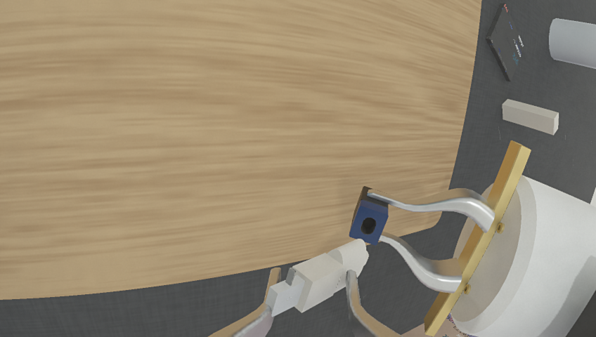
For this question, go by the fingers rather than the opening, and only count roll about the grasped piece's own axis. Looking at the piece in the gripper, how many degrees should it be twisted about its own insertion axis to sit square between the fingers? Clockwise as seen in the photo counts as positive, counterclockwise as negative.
-18.1°
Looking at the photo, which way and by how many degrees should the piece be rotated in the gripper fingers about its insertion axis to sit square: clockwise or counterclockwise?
counterclockwise, 18.1°
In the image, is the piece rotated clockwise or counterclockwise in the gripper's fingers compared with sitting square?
clockwise
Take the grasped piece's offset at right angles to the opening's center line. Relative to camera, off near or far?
Far
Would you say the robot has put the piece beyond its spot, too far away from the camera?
Yes
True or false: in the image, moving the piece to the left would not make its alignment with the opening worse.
False
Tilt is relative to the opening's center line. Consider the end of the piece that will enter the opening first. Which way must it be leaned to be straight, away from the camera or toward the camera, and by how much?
Toward the camera, 7.3°
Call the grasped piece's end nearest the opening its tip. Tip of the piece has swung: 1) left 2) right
2
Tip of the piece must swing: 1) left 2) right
1
